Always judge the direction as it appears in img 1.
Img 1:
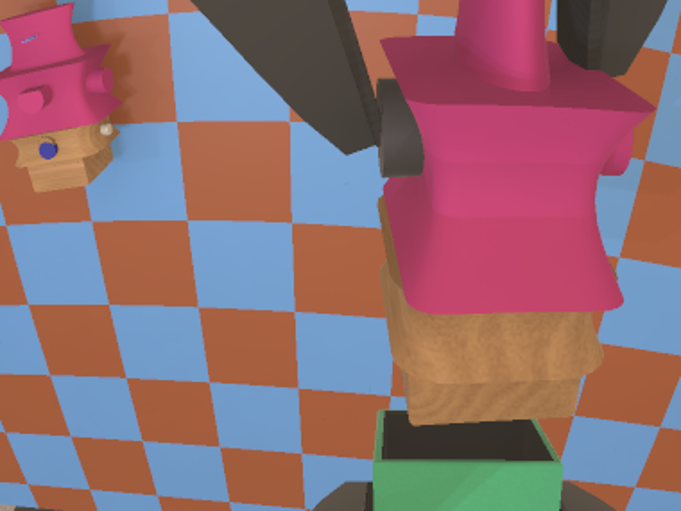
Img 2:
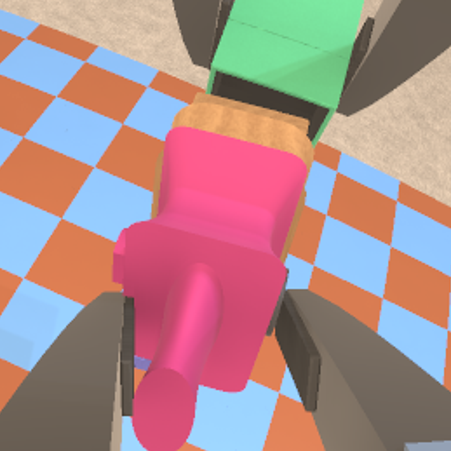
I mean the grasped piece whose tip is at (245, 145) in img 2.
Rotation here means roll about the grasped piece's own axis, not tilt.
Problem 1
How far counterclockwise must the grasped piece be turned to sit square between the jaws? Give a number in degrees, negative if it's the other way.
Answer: 4

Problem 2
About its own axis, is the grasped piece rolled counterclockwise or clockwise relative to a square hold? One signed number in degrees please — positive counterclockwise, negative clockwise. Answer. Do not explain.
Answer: -4
